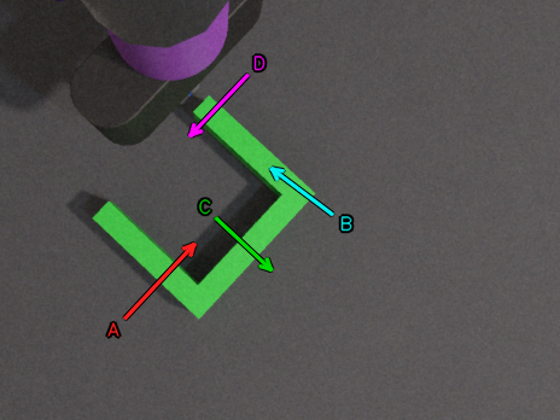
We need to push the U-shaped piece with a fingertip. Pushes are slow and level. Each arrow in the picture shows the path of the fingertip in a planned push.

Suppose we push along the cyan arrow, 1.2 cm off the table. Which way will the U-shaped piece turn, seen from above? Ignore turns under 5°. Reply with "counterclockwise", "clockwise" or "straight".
counterclockwise
